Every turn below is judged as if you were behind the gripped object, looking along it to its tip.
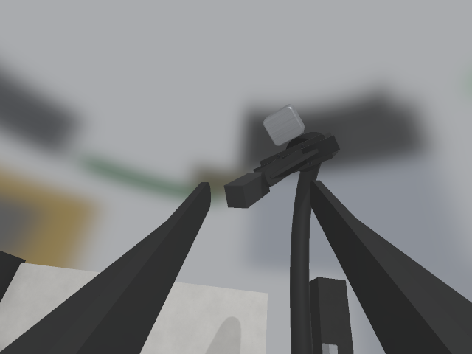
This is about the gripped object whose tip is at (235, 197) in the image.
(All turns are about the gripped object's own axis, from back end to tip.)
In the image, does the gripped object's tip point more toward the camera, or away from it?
toward
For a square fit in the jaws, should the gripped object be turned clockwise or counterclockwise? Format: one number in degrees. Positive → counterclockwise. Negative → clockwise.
-17
